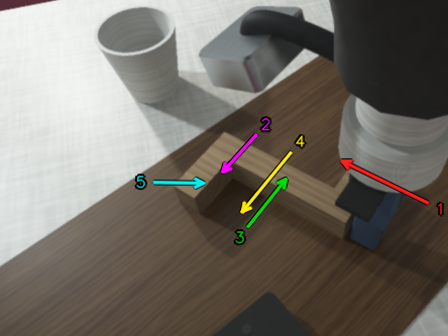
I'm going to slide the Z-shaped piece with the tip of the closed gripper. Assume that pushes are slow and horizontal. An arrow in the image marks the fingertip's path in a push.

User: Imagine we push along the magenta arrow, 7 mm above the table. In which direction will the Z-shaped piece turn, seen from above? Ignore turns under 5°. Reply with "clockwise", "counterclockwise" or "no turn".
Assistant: counterclockwise
